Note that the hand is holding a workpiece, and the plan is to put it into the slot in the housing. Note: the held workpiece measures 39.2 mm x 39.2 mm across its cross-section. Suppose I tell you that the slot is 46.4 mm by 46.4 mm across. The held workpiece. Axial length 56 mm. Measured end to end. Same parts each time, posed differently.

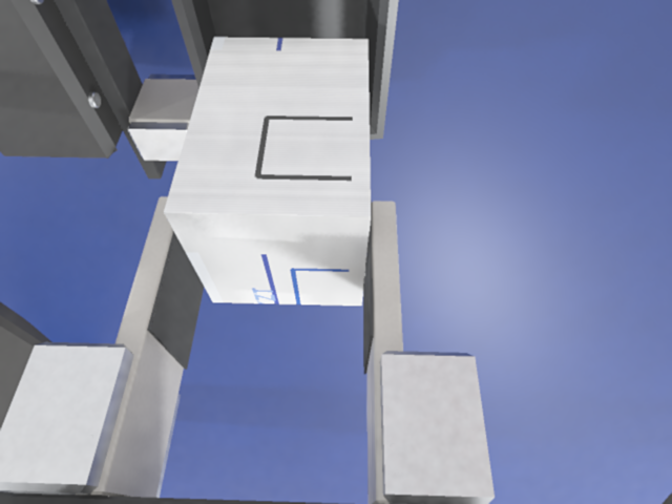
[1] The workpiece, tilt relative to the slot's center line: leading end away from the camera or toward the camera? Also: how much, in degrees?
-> 1 degree toward
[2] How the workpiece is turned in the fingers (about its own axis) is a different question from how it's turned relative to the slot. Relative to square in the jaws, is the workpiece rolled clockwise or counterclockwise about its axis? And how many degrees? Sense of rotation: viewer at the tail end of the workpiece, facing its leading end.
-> 0 degrees
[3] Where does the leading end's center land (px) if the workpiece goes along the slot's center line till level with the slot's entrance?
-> (296, 94)

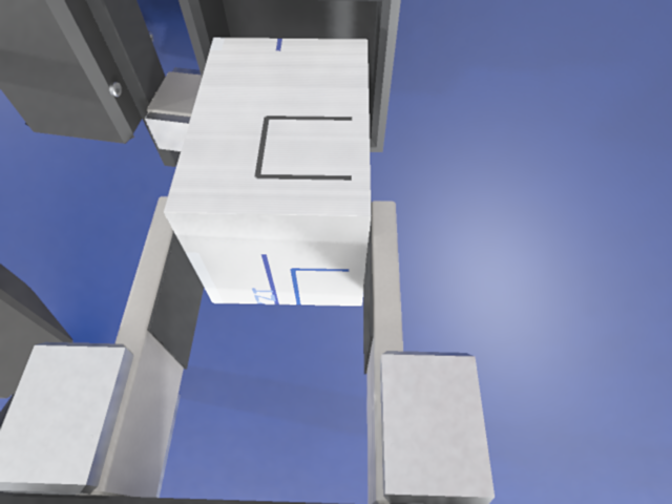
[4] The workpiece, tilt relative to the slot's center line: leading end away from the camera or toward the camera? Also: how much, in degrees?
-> 0 degrees
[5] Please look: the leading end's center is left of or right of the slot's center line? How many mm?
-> 0.5 mm right
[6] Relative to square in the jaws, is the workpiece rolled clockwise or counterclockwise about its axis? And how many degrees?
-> 0 degrees
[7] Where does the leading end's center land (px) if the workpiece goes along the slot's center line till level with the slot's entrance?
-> (297, 90)

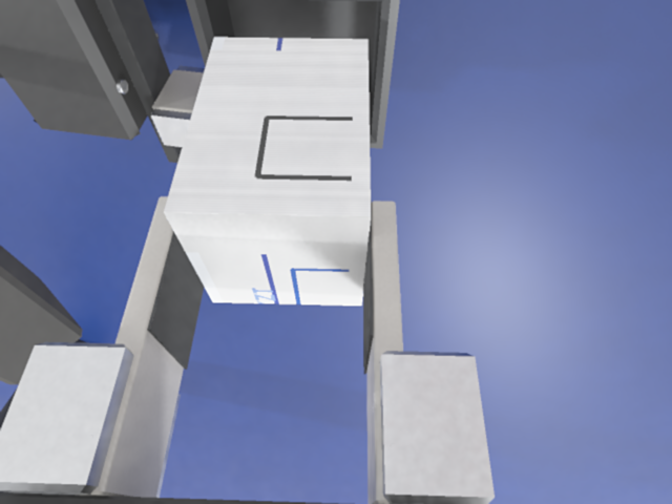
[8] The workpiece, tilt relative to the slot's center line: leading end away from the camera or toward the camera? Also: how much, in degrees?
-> 0 degrees
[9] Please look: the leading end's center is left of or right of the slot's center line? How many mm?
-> 0.0 mm
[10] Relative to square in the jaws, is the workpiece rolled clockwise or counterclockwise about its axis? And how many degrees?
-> 0 degrees
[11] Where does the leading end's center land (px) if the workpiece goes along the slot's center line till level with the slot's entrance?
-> (299, 80)

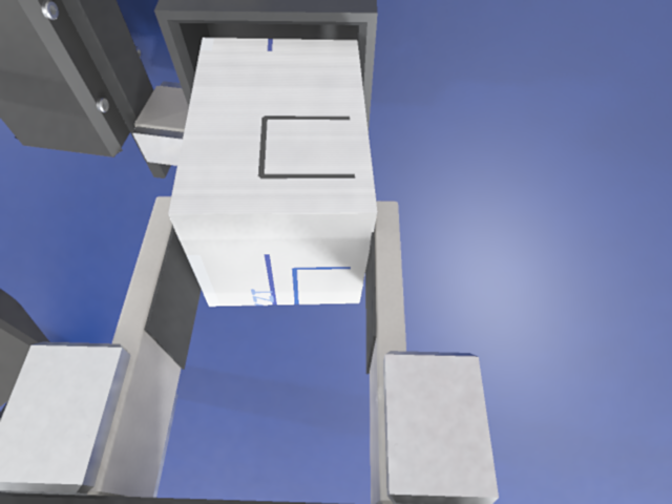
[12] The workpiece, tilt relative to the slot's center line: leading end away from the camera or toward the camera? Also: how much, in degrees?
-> 1 degree away
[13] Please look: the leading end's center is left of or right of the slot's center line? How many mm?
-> 1.9 mm right
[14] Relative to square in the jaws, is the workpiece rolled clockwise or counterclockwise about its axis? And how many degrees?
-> 3 degrees clockwise
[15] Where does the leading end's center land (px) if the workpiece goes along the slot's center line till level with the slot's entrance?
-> (285, 97)

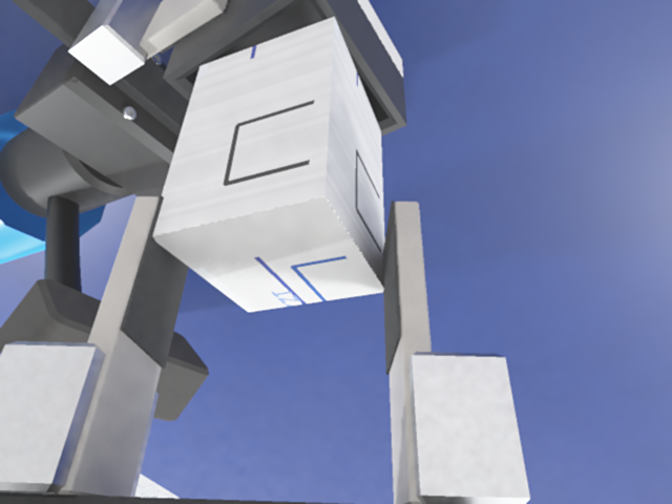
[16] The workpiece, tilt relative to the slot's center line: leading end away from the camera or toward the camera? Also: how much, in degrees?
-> 0 degrees
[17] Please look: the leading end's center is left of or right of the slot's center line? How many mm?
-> 1.8 mm right
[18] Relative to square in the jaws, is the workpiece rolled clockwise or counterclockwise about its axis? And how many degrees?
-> 21 degrees counterclockwise
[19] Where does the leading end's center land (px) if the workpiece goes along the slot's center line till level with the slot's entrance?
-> (298, 81)
